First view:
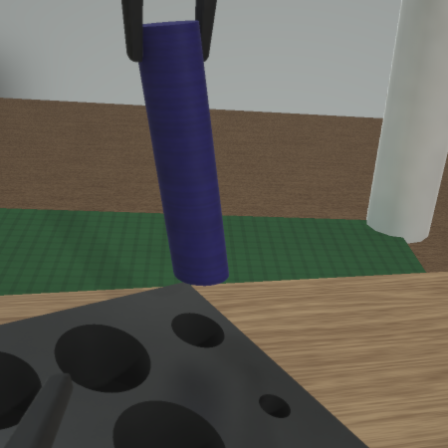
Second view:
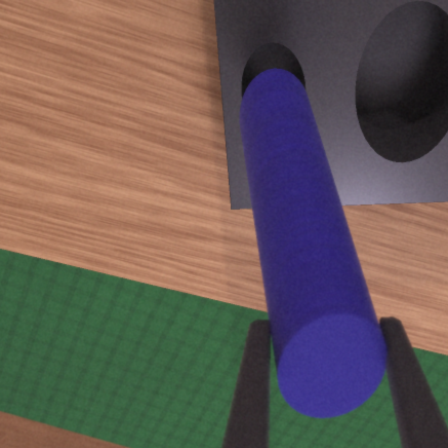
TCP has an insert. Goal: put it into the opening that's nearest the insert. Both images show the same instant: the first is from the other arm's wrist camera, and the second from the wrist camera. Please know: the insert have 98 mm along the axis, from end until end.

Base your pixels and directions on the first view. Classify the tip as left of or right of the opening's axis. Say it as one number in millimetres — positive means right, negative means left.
+1.1

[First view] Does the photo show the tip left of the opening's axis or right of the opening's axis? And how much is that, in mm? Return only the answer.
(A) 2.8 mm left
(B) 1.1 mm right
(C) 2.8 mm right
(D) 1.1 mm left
B

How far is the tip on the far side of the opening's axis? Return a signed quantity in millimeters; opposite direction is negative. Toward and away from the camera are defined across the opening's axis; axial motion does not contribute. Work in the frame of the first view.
-1.9

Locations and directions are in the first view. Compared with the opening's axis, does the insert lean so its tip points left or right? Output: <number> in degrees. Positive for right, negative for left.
+8.5

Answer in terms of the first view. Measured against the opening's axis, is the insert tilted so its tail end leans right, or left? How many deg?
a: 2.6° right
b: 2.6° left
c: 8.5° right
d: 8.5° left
d

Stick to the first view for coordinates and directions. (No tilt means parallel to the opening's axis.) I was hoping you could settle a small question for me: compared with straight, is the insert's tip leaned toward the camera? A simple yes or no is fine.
Yes

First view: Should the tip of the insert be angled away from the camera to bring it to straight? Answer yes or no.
yes

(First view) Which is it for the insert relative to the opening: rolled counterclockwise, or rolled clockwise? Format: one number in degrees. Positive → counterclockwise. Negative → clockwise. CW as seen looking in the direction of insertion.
-0.2

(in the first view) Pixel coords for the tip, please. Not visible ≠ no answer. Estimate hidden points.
[200, 272]

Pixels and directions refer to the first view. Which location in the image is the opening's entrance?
[197, 329]

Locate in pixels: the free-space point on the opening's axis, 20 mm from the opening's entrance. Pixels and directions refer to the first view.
[198, 292]

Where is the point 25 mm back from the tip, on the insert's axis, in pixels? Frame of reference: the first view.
[193, 218]

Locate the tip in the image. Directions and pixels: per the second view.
[275, 119]

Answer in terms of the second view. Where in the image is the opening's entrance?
[273, 92]

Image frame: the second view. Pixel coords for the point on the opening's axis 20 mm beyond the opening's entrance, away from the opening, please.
[274, 113]

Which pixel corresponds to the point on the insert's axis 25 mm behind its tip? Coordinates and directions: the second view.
[285, 165]

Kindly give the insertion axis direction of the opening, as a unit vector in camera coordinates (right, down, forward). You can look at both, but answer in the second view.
[-0.04, -0.61, 0.79]

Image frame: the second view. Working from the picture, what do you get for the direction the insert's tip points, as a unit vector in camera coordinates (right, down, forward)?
[-0.13, -0.71, 0.69]

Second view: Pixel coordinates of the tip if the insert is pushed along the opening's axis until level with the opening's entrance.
[273, 85]

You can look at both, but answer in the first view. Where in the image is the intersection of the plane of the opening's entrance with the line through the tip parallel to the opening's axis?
[199, 331]

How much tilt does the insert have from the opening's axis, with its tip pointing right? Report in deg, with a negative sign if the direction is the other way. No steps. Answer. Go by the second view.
-4.9

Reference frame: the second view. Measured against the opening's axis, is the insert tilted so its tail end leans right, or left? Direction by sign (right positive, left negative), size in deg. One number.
+4.9
